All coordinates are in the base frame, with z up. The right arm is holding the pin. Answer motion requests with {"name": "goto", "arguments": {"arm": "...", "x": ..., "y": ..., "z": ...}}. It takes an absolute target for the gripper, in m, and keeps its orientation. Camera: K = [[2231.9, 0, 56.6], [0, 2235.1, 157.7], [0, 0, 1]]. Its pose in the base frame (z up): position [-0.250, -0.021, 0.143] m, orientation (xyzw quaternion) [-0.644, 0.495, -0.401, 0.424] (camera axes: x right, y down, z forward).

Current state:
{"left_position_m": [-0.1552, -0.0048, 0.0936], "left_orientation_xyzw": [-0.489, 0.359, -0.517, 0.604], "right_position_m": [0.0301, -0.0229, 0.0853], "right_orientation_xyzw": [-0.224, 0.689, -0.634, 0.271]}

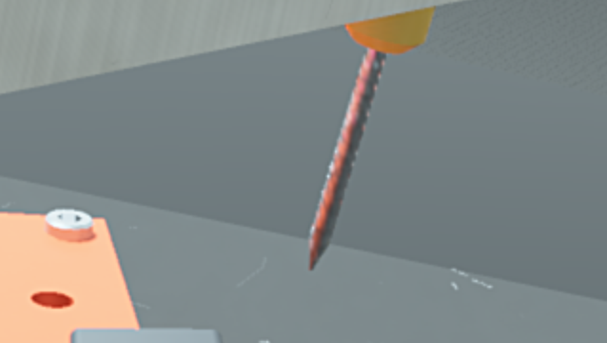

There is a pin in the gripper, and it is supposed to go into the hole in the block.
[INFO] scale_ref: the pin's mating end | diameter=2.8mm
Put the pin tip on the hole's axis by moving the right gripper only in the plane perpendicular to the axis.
{"name": "goto", "arguments": {"arm": "right", "x": 0.0104, "y": 0.0079, "z": 0.0853}}
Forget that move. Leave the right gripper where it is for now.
{"name": "goto", "arguments": {"arm": "right", "x": 0.0301, "y": -0.0229, "z": 0.0853}}
